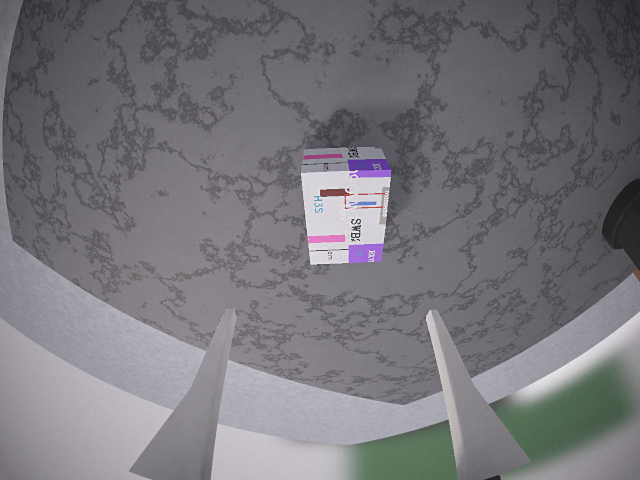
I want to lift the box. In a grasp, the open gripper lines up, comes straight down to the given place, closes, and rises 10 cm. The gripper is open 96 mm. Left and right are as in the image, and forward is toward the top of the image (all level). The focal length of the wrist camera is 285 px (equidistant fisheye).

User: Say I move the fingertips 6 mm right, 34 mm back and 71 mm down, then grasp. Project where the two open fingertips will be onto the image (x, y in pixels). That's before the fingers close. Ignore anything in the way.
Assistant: (271, 259) and (399, 261)

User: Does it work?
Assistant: No.

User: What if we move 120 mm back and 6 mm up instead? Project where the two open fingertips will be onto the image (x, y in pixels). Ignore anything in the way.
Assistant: (269, 397) and (385, 397)

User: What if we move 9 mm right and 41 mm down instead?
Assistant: (263, 253) and (423, 256)

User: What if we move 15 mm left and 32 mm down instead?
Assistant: (221, 264) and (389, 268)

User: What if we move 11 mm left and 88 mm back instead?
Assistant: (249, 376) and (378, 378)
